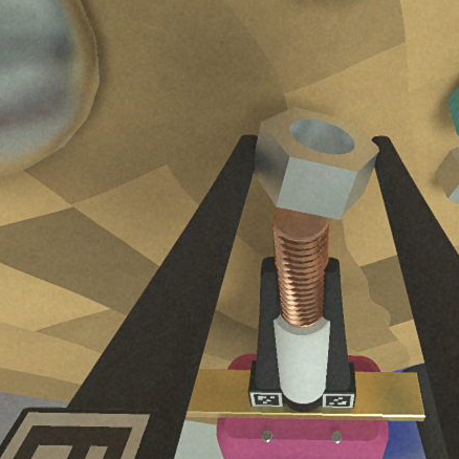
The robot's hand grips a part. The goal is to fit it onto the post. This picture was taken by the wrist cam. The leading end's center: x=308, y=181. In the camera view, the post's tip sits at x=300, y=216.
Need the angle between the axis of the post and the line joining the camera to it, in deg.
43°
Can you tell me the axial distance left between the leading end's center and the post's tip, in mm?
15 mm
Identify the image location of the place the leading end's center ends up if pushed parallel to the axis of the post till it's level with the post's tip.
x=308, y=214
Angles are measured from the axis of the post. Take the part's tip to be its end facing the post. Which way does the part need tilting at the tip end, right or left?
Right
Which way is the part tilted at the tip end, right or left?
Left
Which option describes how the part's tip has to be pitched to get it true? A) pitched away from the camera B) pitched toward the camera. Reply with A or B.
A
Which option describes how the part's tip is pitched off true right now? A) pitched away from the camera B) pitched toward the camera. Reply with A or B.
B
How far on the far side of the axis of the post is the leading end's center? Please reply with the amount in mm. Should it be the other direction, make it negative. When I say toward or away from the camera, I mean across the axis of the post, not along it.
+1
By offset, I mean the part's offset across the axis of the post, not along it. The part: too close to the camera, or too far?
Too far
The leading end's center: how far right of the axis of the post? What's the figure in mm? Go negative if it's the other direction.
+3
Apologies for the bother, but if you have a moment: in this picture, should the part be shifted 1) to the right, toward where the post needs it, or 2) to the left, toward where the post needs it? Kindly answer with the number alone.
2
